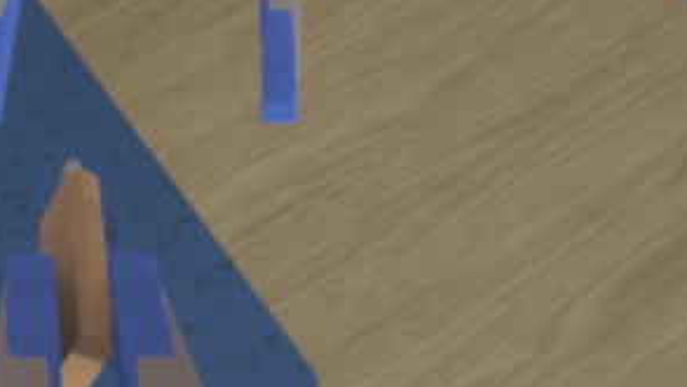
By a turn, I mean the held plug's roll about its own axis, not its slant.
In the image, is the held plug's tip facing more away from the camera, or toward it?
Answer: away
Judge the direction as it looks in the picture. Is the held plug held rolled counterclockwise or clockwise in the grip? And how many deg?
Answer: clockwise, 23°
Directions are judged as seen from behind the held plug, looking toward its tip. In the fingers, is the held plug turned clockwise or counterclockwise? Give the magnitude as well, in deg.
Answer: clockwise, 23°
